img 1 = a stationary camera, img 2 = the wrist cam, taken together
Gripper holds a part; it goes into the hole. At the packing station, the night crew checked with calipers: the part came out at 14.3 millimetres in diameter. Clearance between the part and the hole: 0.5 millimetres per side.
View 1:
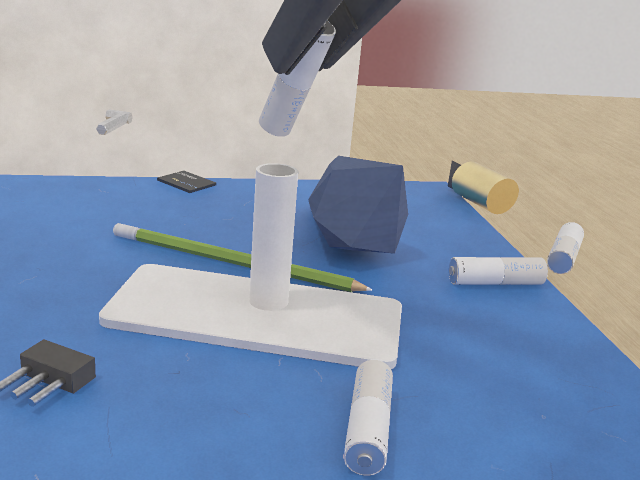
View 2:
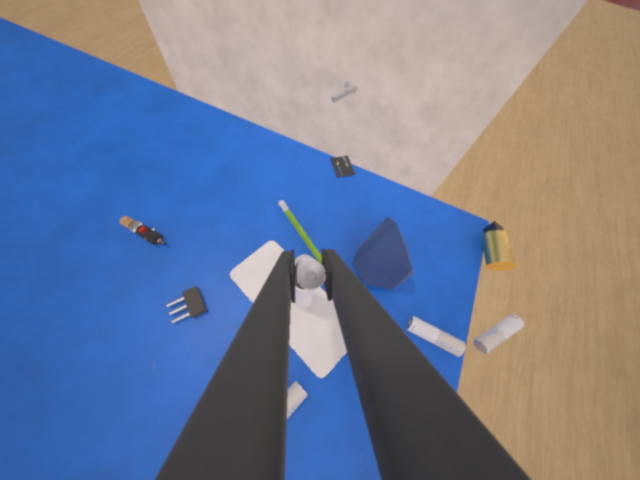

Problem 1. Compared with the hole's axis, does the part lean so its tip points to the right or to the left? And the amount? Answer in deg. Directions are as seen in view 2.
4° left

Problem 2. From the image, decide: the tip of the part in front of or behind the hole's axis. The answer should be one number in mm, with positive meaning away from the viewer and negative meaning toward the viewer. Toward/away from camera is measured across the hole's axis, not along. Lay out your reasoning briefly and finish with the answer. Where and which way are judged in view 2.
View 2: tip at (304, 265), hole at (303, 279)
View 1: tip at (274, 126), hole at (277, 170)
Let g be the gap along the axis, d the offset away from view 2's camera, and s the offset to the right in view 2
s ≈ -0.3 mm
In view 2 it looks 9.1 mm out along the axis: 0.29 g + 0.96 d = 9.1
In view 1 it looks 18.3 mm out along the axis: 0.95 g + 0.27 d + 0.17 s = 18.3
Solving: g = 18.2 mm, d = 4.0 mm
Answer: 4.0

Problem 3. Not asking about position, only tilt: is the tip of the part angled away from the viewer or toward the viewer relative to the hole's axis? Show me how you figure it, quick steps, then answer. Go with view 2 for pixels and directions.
Tip at (304, 265)
50 mm back along its center line: (311, 275)
If it were straight, that would be at (306, 230)
The difference has a component of 40.8 px toward the viewer
At about 1.91 px/mm, that's 40.8 / 1.91 = 21.4 mm
Its top leans asin(21.4 / 50) = 25° that way, so its tip points away from the viewer
Answer: Away

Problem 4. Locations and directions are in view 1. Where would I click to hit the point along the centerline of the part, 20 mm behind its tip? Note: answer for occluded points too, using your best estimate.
(291, 88)

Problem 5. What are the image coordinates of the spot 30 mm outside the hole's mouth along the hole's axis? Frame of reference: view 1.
(281, 100)

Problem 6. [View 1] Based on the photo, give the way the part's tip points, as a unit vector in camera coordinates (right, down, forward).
[-0.38, 0.67, 0.64]

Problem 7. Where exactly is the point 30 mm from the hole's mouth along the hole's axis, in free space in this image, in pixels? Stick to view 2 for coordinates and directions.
(304, 264)

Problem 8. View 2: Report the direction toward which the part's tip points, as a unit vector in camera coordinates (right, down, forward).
[-0.13, 0.00, 0.99]

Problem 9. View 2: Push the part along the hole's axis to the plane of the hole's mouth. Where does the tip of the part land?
(303, 273)

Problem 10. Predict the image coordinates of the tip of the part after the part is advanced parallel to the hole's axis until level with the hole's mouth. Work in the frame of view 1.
(271, 167)
